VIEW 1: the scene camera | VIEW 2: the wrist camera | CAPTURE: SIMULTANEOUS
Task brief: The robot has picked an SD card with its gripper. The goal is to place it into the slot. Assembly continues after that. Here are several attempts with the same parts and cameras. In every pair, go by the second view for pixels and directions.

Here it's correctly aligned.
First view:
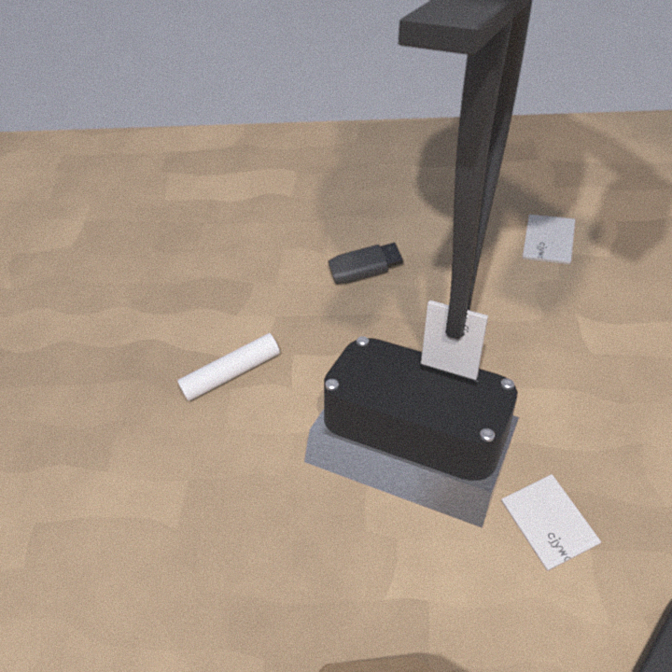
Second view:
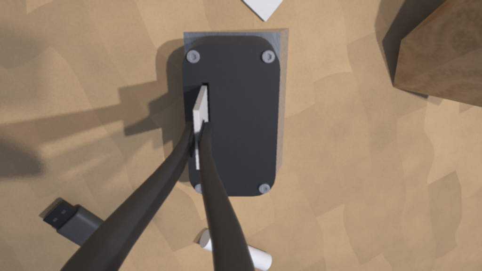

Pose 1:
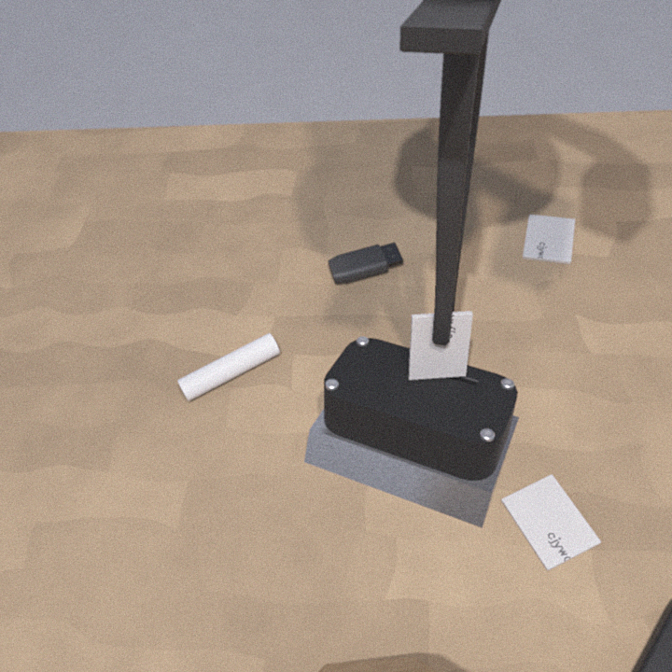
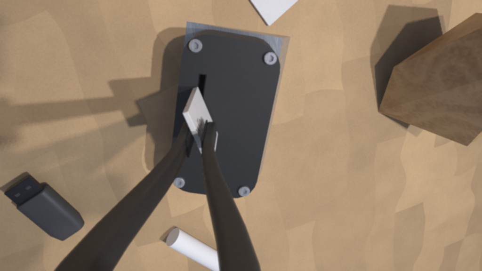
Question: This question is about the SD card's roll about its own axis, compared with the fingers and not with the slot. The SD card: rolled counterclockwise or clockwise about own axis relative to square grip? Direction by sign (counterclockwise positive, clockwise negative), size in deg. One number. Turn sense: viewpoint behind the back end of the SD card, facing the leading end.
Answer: +20

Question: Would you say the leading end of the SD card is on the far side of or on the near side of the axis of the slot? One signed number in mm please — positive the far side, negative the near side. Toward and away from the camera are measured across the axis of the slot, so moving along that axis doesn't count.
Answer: +3.4

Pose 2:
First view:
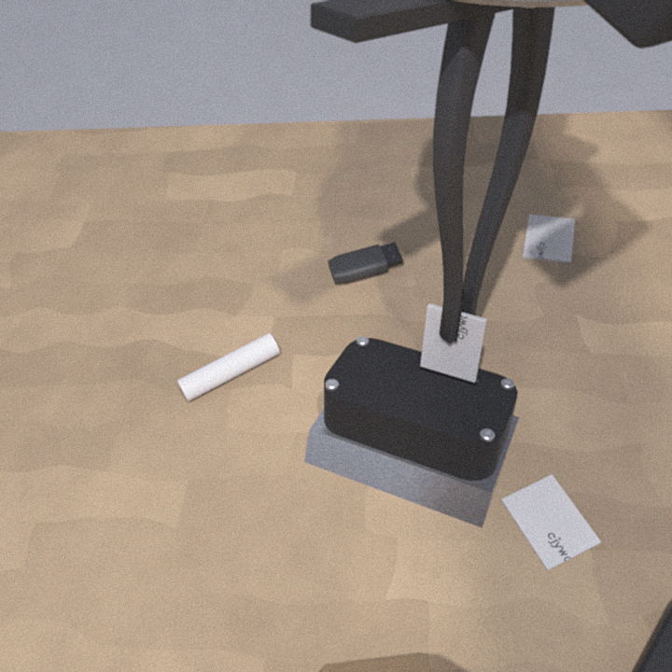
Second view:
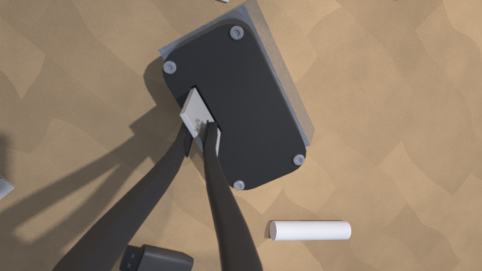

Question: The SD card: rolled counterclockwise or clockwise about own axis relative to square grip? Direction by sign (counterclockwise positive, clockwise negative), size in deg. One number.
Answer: +27

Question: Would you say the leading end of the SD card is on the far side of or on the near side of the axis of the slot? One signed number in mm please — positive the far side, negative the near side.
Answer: +0.3

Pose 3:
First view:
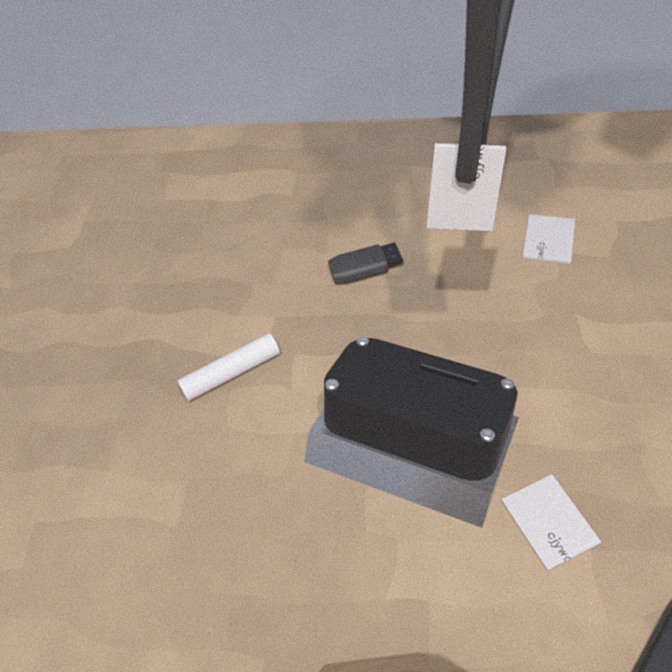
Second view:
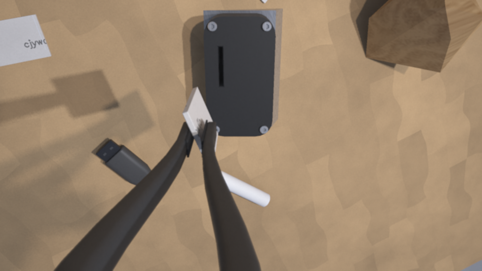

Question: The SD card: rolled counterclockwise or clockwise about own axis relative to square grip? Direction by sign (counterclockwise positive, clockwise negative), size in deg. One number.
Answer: +21

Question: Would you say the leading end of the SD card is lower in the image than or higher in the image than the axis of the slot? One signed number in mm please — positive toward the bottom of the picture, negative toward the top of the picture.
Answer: +4.6

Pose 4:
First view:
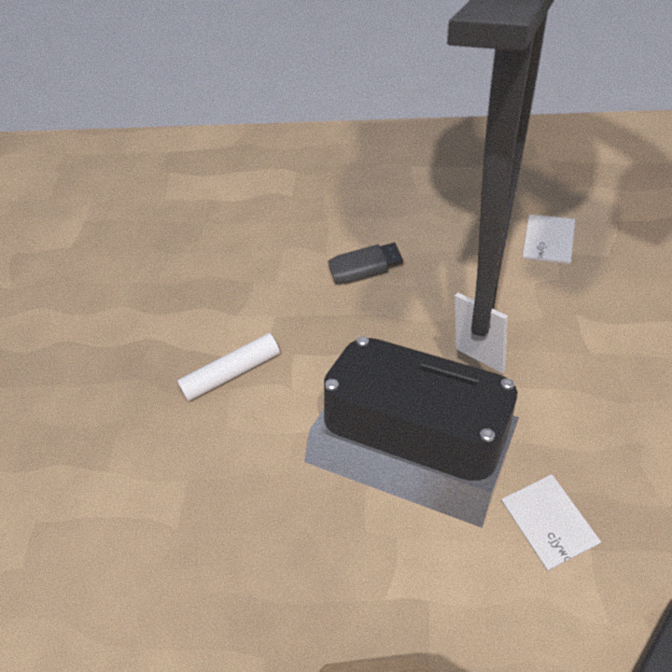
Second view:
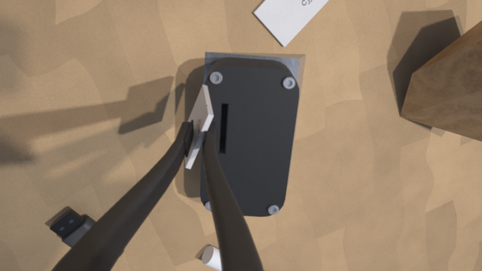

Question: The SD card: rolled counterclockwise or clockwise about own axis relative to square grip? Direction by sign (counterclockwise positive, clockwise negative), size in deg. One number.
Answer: -24

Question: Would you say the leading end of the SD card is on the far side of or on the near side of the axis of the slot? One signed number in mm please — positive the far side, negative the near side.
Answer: -7.5

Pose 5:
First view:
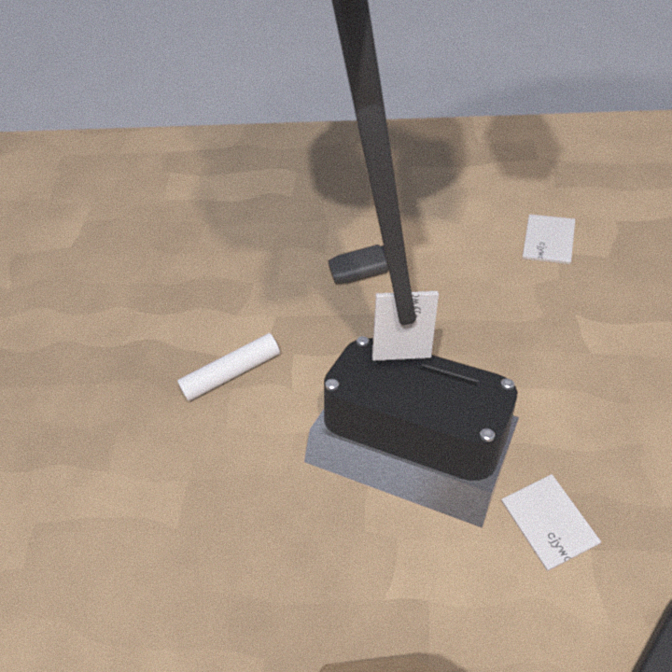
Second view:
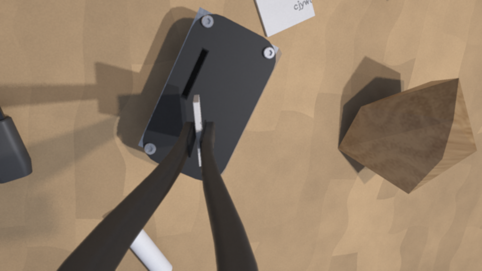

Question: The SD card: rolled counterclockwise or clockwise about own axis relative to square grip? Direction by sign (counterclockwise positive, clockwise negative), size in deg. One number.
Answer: +4

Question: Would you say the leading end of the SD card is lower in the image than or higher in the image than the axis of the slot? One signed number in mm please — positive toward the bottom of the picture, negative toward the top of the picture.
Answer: +20.8
